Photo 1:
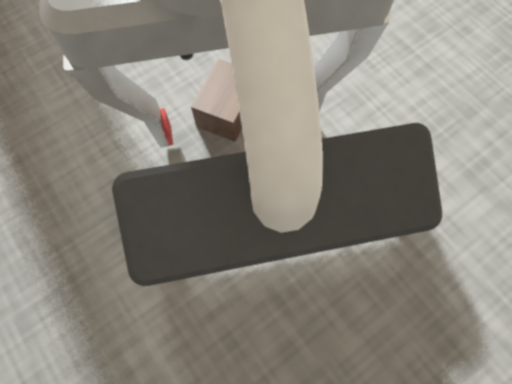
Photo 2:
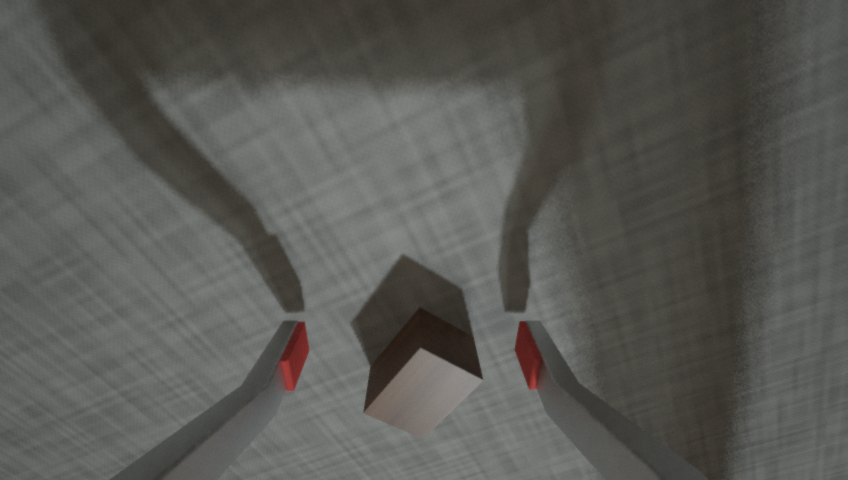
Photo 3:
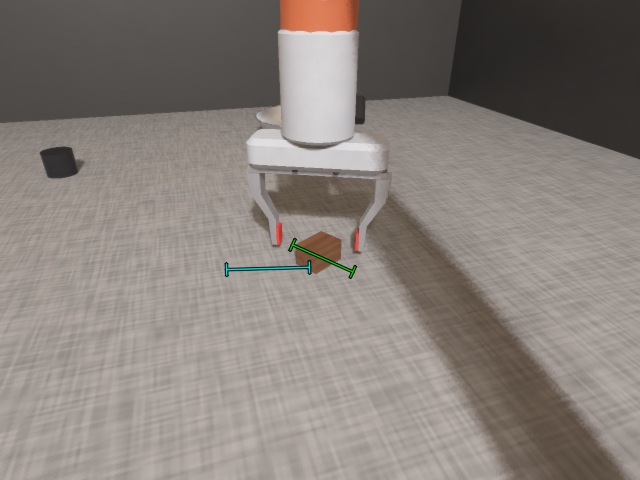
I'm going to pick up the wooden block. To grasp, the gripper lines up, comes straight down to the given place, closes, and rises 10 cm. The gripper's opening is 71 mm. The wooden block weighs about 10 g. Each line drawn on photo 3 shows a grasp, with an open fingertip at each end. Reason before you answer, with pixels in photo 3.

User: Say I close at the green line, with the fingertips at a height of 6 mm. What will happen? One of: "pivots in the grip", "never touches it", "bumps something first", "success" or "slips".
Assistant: Open fingertips: (292, 244) and (352, 271)
Way in: clear.
The fingers overlap it by 14 mm from their tips.
Width at the pads: 24 mm
Once gripped, the pads press on it head-on.
Weight: about 10 g
Center of mass: (318, 251), 1 mm horizontally from the middle of where it's gripped
The pads can hold that.
Answer: success
